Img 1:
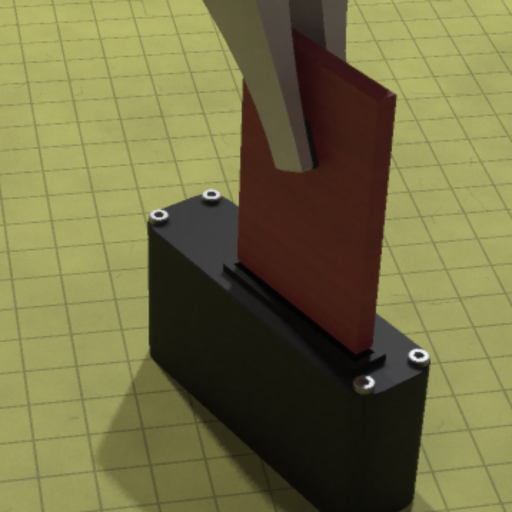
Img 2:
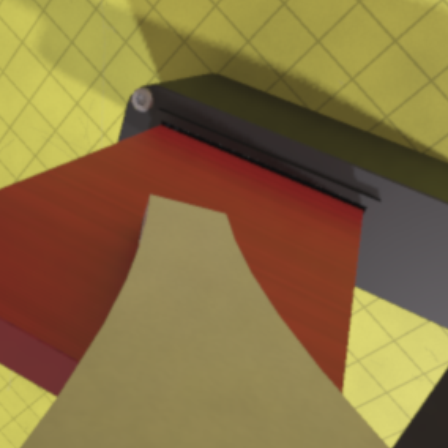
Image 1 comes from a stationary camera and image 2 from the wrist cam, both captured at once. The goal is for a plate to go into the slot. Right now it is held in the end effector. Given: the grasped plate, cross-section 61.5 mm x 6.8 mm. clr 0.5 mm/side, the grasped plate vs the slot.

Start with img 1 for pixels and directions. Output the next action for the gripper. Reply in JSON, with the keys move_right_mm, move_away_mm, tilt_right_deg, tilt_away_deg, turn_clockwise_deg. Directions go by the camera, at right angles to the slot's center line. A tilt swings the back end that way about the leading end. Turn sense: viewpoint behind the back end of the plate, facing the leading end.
{"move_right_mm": -0.1, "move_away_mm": -0.3, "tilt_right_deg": 0, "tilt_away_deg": 0, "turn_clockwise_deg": 0}
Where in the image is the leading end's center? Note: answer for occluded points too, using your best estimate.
(302, 302)
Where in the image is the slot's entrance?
(302, 306)
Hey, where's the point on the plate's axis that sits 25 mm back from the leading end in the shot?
(306, 238)
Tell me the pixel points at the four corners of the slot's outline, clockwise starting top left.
(234, 264), (253, 256), (374, 352), (354, 361)
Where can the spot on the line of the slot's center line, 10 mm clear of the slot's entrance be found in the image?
(303, 281)
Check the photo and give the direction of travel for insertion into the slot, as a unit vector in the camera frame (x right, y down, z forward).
[-0.05, 0.79, 0.62]
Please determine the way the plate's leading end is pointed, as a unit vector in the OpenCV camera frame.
[-0.05, 0.79, 0.61]
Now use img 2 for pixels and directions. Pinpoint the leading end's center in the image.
(253, 176)
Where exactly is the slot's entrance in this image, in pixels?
(254, 174)
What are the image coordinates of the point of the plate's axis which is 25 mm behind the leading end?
(227, 204)
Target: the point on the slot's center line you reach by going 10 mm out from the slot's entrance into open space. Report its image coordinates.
(245, 183)
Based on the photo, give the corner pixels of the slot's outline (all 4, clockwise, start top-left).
(162, 121), (366, 207), (353, 231), (155, 145)
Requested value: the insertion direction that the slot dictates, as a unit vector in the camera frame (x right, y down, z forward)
[0.34, -0.30, 0.89]
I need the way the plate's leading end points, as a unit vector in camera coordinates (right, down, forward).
[0.34, -0.30, 0.89]
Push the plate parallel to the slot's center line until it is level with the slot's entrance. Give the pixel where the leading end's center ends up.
(254, 175)
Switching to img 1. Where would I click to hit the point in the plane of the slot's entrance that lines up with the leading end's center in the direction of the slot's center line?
(302, 306)
